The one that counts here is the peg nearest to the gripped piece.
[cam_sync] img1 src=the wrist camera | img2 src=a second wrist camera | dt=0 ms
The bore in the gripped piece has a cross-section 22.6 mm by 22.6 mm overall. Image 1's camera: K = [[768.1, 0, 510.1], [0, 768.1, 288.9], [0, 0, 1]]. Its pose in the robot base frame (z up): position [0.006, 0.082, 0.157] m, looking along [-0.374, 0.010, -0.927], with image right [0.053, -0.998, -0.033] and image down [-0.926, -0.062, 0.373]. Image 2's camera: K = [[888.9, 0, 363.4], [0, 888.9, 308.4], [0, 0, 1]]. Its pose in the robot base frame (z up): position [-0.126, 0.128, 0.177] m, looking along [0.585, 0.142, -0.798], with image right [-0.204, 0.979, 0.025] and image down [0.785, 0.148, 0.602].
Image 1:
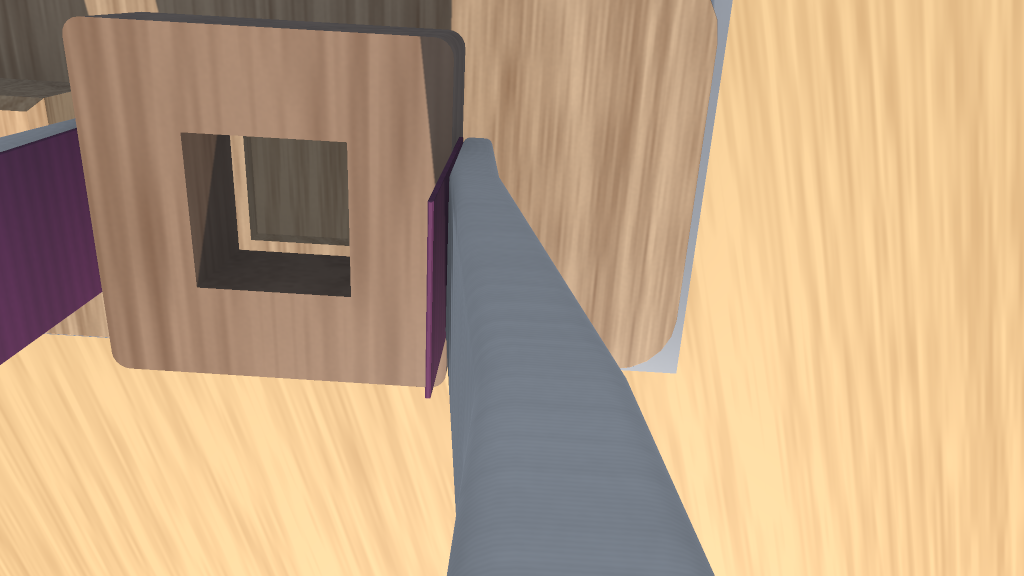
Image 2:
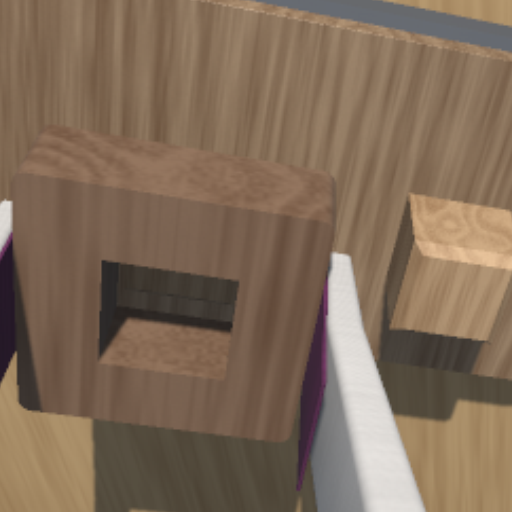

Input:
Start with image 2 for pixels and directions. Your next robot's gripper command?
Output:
It's lined up and straight, so slide it straight on.
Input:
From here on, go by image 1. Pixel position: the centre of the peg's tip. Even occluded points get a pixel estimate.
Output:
[308, 183]
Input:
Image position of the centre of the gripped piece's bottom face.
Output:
[303, 187]
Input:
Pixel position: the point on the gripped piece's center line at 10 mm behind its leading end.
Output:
[284, 204]
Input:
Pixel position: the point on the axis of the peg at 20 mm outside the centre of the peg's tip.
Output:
[269, 218]
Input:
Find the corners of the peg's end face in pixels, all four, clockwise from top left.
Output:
[249, 125], [362, 131], [364, 239], [257, 233]
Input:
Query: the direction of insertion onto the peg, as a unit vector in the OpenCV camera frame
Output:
[0.03, -0.37, 0.93]
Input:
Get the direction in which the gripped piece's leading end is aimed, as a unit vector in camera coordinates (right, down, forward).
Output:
[0.03, -0.37, 0.93]
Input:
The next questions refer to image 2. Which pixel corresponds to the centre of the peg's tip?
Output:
[182, 257]
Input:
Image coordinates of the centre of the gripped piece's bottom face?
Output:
[180, 267]
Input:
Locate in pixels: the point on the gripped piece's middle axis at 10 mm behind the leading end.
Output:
[172, 298]
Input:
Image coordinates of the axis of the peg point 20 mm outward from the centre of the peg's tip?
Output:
[166, 321]
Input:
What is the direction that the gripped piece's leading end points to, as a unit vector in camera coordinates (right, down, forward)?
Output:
[-0.03, -0.60, 0.80]
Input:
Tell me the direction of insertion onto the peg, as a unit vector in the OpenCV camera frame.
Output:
[-0.02, -0.60, 0.80]
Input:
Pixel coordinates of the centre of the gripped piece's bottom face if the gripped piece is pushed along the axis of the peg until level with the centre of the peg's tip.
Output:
[182, 258]
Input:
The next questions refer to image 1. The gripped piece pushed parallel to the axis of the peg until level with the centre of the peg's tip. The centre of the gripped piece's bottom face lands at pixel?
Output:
[308, 182]
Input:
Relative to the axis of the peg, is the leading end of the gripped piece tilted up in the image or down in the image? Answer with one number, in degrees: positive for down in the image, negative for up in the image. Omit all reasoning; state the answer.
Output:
0
